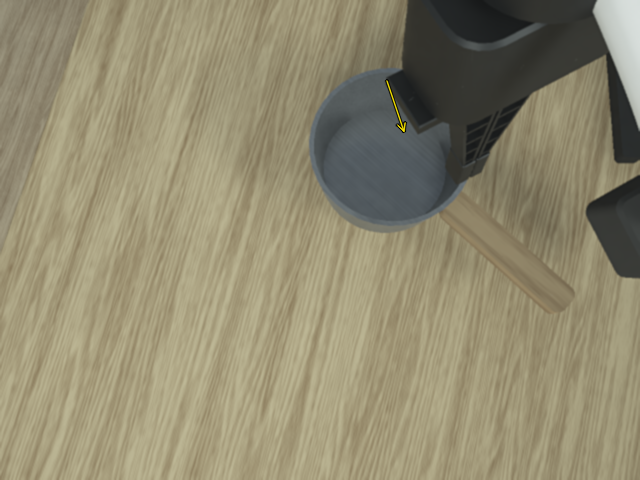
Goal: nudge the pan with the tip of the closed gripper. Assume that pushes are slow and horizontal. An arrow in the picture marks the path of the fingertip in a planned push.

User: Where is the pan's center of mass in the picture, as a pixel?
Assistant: [394, 166]
